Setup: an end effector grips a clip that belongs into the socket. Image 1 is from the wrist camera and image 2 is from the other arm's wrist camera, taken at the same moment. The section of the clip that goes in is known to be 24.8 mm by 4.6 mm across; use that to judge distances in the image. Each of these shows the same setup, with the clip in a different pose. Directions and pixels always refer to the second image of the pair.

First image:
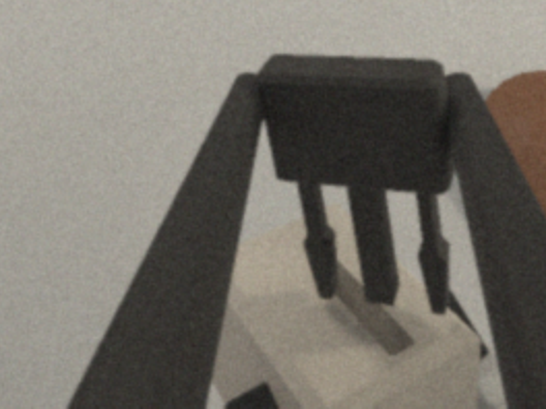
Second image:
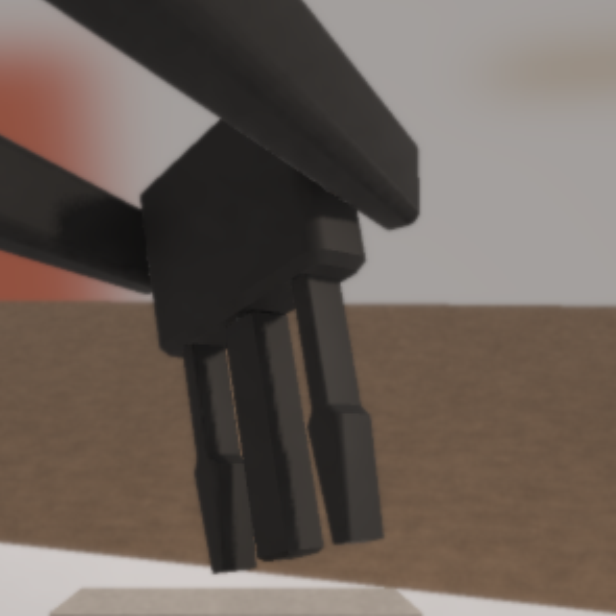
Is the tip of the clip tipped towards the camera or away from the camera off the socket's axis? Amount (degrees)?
1° towards

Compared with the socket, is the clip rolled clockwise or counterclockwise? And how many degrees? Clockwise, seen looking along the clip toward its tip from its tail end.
39° counterclockwise

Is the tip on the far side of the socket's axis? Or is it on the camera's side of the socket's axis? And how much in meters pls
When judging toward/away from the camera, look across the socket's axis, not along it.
0.0041 m to the camera's side

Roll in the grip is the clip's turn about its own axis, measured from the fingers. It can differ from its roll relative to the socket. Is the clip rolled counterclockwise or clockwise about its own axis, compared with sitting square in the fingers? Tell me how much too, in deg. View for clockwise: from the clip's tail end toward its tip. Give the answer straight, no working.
16° clockwise

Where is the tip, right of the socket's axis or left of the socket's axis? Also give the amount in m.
0.0021 m right

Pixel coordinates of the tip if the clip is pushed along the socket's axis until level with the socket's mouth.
[291, 588]

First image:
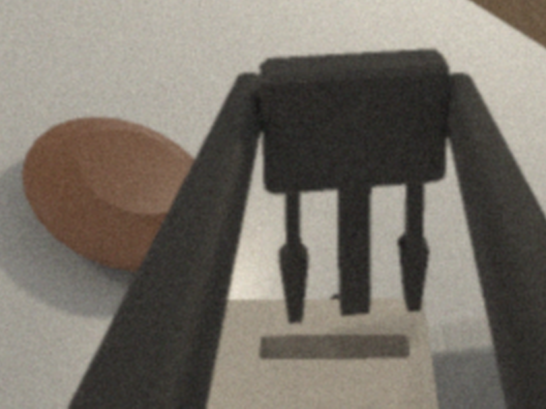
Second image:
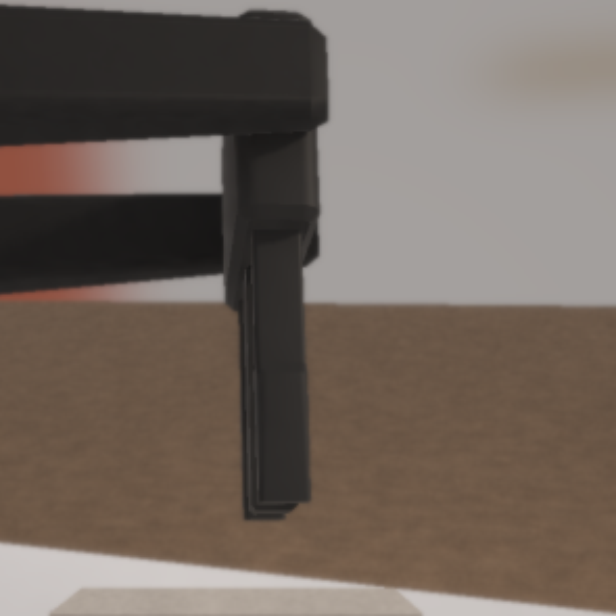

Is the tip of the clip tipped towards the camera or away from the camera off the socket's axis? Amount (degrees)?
0°

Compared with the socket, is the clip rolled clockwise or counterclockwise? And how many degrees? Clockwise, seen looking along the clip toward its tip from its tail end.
7° counterclockwise

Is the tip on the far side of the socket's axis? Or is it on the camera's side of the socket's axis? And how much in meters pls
0.0034 m to the camera's side

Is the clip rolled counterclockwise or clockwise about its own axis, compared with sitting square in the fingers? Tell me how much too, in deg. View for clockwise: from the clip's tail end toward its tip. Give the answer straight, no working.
7° counterclockwise

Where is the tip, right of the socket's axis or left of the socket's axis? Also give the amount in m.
0.0003 m right

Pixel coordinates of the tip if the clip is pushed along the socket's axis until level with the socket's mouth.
[272, 588]

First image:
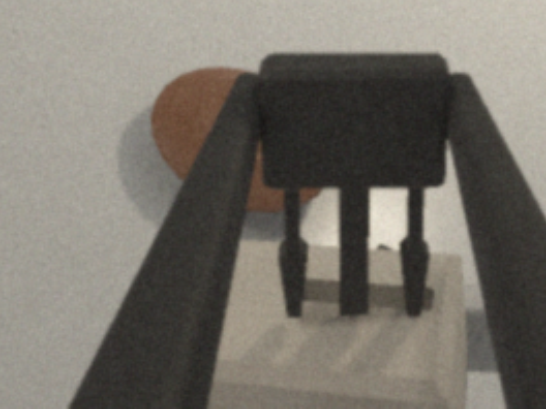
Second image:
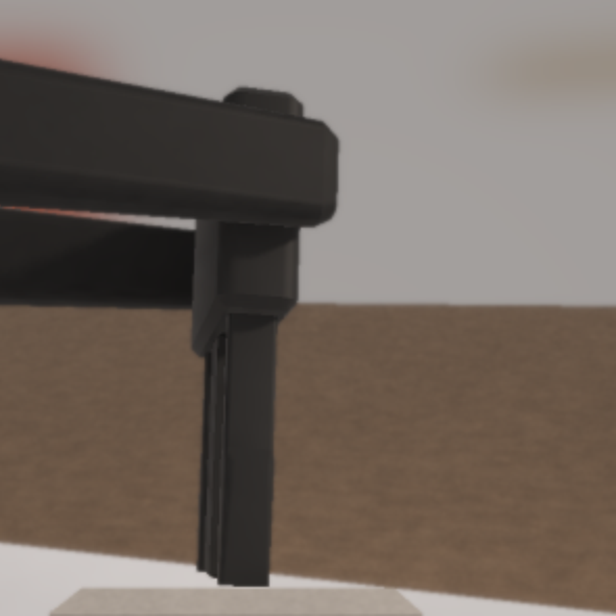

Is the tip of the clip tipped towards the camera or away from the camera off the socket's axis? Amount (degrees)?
5° away

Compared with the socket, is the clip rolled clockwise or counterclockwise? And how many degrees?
12° counterclockwise

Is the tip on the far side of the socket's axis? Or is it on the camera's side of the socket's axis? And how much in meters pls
0.0005 m to the far side

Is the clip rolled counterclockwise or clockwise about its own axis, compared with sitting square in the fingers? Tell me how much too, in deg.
1° counterclockwise

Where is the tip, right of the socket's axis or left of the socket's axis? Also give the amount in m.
0.0042 m left

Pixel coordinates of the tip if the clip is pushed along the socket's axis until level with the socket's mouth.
[228, 589]

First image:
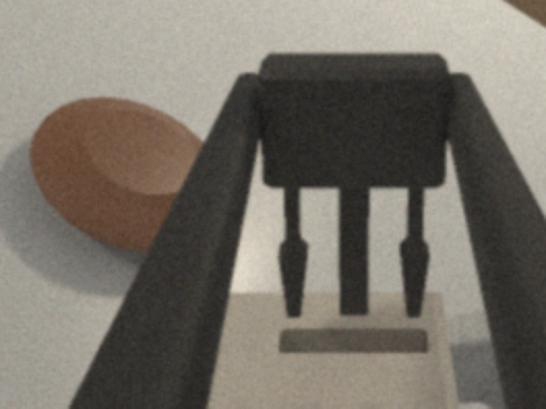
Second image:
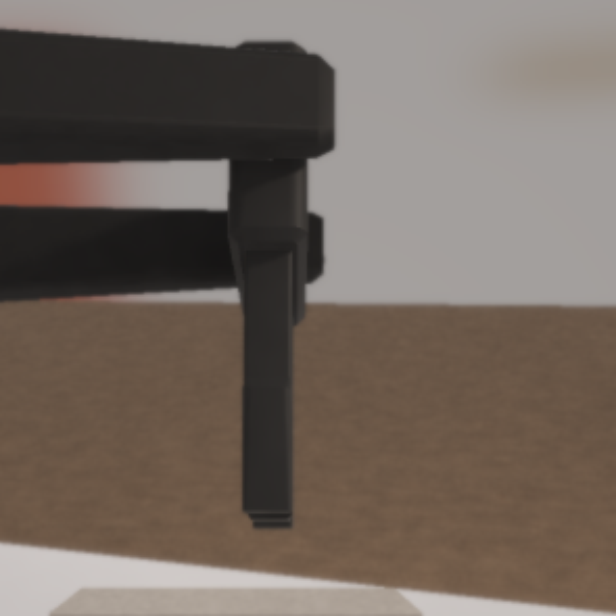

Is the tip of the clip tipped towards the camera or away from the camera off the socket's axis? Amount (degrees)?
0°

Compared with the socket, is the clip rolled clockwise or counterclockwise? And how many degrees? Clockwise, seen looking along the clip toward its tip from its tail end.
0°

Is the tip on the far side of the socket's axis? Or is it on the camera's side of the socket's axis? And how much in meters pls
0.0000 m

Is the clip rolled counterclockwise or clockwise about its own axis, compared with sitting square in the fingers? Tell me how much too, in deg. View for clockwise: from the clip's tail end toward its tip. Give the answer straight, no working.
0°

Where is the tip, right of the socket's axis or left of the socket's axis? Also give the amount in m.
0.0000 m

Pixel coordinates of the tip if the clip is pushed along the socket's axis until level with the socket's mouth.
[270, 589]

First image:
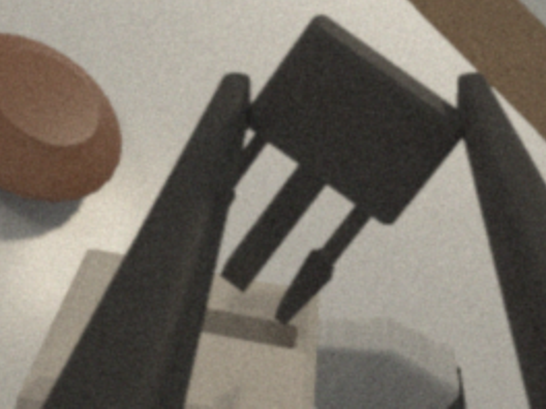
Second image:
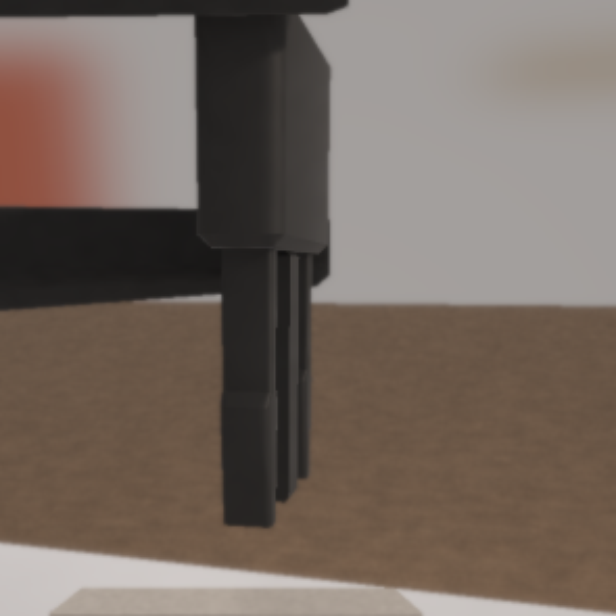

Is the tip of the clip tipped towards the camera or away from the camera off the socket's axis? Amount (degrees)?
21° away

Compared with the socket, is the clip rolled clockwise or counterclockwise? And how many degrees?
10° clockwise

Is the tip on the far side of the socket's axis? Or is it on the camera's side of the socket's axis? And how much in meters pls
0.0000 m

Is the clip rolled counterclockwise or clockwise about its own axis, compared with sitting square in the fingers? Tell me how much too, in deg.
10° clockwise

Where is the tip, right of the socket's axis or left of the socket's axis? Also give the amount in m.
0.0001 m right

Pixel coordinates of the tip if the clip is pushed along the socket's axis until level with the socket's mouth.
[270, 589]

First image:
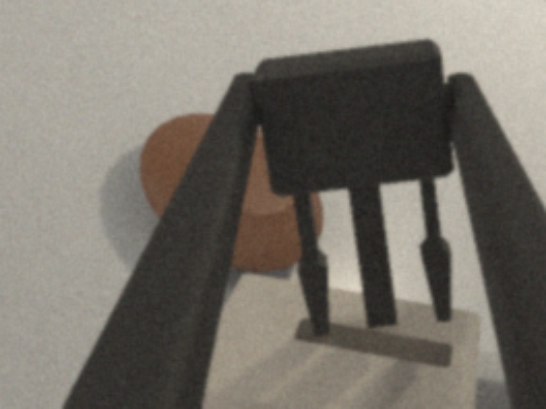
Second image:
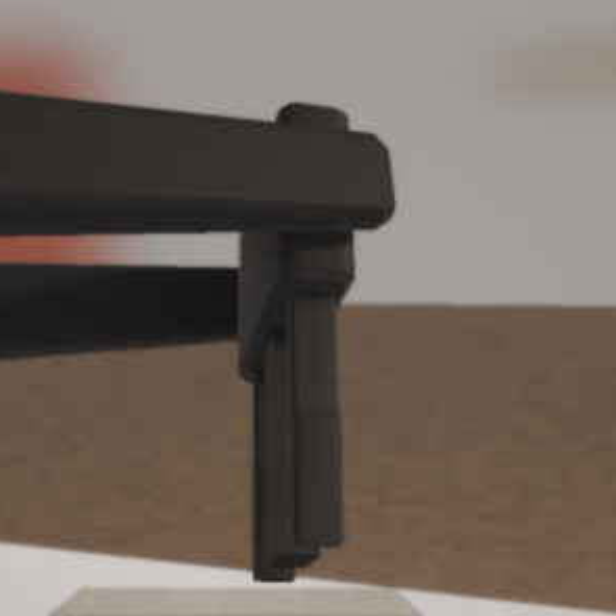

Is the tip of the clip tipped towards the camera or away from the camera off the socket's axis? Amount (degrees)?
9° towards

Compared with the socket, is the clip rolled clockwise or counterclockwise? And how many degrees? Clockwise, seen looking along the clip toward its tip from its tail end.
13° counterclockwise

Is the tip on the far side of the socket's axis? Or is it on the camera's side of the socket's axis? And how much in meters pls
0.0011 m to the camera's side

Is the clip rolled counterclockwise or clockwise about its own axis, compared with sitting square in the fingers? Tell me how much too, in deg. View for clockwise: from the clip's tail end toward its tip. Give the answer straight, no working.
0°

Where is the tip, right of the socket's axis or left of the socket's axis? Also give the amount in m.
0.0024 m right

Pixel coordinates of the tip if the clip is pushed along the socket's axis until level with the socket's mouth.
[293, 589]
